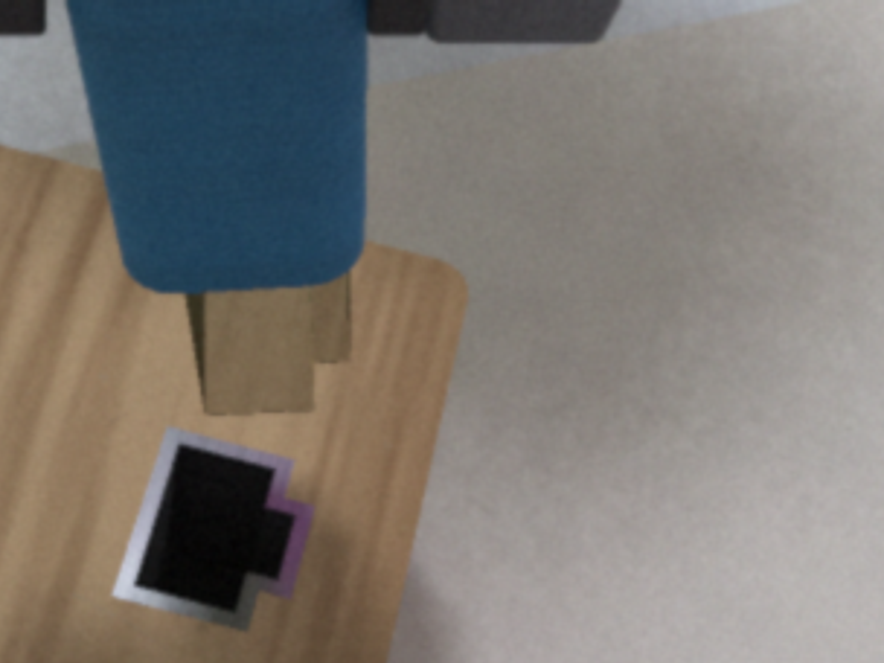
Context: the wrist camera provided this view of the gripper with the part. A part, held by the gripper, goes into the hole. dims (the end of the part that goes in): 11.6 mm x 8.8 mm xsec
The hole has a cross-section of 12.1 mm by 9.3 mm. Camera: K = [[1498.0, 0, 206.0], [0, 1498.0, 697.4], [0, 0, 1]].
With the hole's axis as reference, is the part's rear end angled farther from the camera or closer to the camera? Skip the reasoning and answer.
closer

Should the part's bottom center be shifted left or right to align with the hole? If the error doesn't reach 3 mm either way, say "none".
none

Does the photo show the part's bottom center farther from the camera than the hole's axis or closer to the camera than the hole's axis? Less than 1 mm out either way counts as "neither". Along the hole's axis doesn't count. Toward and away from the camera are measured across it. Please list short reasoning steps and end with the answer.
Bottom at (258, 335), hole at (206, 526)
Gap along the axis ≈ 14.5 mm
Pushed straight in, it lands at (232, 467)
Its miss has a component of 62.3 px farther from the camera
Scale that way ≈ 12.16 px/mm
Offset = 62.3 / 12.16 = 5.1 mm
So: farther

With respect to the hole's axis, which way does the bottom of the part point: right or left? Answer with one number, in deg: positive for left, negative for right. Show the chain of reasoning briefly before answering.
Bottom at (258, 335)
20 mm back along its center line: (235, 90)
If it were straight, that would be at (309, 74)
The difference has a component of 70.0 px left
At about 20.33 px/mm, that's 70.0 / 20.33 = 3.4 mm
Its rear end leans asin(3.4 / 20) = 10° that way, so its bottom points right
So: -10

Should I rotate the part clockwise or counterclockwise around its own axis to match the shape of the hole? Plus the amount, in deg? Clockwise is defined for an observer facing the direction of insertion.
clockwise, 14°

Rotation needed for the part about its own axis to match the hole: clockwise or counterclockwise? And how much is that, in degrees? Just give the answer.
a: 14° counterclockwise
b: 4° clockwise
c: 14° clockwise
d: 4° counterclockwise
c

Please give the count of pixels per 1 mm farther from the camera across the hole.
12.4

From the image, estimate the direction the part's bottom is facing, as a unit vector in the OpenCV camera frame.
[0.09, 0.38, 0.92]

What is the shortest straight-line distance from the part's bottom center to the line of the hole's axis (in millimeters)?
5.2 mm

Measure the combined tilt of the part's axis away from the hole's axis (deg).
11°
